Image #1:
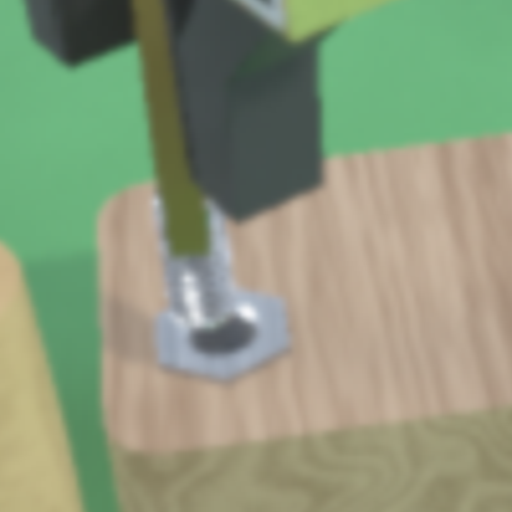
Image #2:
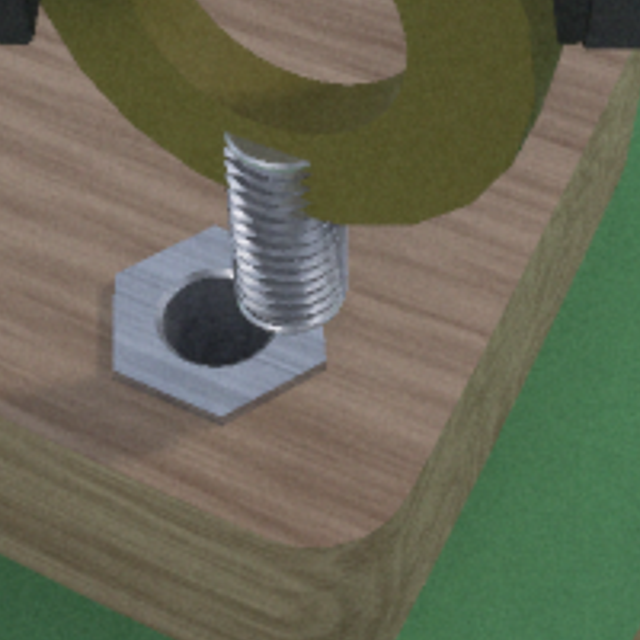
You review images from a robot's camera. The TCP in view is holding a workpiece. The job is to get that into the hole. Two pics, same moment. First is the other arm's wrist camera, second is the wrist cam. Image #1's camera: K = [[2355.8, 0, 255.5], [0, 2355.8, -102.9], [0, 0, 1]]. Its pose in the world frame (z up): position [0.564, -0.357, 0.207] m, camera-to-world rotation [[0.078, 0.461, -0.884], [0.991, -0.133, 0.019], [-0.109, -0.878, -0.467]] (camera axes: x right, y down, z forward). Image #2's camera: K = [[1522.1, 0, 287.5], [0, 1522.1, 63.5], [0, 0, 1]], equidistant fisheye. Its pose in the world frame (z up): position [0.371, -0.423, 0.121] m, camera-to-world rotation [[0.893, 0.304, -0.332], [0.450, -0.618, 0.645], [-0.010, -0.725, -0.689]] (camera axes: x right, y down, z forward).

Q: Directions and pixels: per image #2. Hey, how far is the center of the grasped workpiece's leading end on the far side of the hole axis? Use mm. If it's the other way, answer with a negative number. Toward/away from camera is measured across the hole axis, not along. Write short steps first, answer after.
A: Image #2: lower end at (290, 292), hole at (217, 316)
Image #1: lower end at (203, 309), hole at (221, 330)
Let g be the gap along the axis, d the offset away from image #2's camera, and s the offset to the right in image #2
s ≈ 5.4 mm
In image #2 it looks 1.3 mm out along the axis: 0.6 g + 0.8 d - 0.03 s = 1.3
In image #1 it looks -1.7 mm across the axis (right is positive): 0.88 d + 0.47 s = -1.7
Solving: g = 8.9 mm, d = -4.8 mm
=> -4.8
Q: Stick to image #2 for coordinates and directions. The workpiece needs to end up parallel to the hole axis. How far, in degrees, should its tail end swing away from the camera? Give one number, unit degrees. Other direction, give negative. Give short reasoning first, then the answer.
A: Lower end at (290, 292)
20 mm back along its center line: (282, 86)
If it were straight, that would be at (287, 87)
The difference has a component of 1.9 px away from the camera
At about 11.6 px/mm, that's 1.9 / 11.6 = 0.2 mm
Its tail end leans asin(0.2 / 20) = 1° that way, so its lower end points toward the camera
=> -1
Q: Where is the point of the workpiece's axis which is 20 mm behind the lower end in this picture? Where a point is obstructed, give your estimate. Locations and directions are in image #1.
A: (182, 167)
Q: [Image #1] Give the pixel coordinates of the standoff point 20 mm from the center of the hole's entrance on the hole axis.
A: (201, 195)
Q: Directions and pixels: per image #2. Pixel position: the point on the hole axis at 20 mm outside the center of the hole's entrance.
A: (204, 135)
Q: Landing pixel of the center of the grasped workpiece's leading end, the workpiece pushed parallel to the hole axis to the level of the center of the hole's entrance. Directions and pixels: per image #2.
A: (291, 365)
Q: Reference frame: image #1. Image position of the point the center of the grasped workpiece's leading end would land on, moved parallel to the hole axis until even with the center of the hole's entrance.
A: (212, 369)
